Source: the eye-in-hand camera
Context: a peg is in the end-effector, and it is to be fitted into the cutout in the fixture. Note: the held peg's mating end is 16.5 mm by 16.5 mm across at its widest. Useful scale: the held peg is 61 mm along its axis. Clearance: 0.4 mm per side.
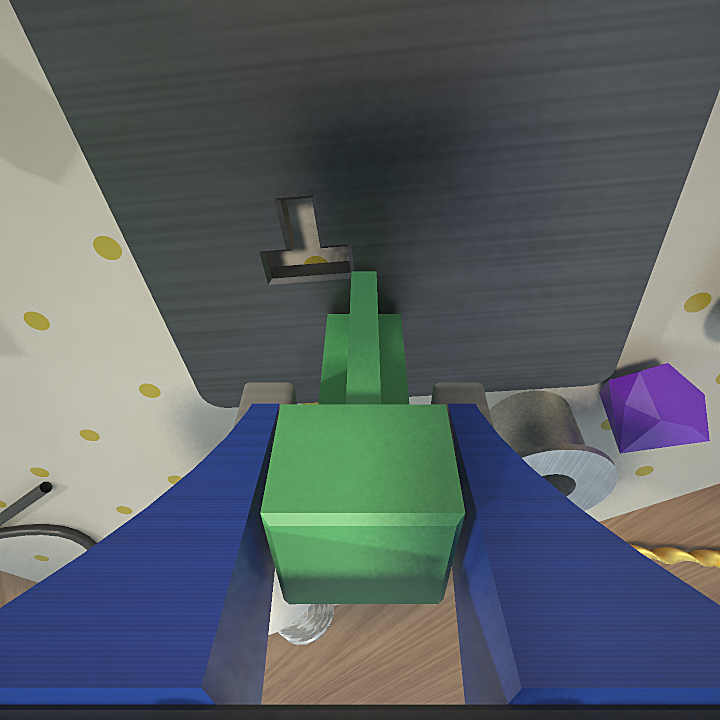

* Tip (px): [364, 301]
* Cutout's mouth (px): [303, 242]
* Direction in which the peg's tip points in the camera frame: [0.00, -0.66, 0.75]
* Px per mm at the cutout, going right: 5.0
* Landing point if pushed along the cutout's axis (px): [364, 300]
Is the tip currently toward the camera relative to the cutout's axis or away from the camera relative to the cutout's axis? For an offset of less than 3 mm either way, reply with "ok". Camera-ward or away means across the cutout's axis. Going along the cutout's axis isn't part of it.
Away
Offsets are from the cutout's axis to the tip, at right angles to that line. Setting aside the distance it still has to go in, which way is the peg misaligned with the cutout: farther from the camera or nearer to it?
Farther
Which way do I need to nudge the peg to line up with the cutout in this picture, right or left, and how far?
Left, 13.9 mm
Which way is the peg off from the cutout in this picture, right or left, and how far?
Right, 13.9 mm
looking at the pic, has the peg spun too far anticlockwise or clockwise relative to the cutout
clockwise
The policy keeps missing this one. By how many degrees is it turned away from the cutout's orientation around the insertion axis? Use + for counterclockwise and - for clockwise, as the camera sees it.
-5°
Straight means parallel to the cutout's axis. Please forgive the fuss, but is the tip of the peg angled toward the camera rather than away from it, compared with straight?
No
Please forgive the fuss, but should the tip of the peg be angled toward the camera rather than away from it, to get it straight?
Yes
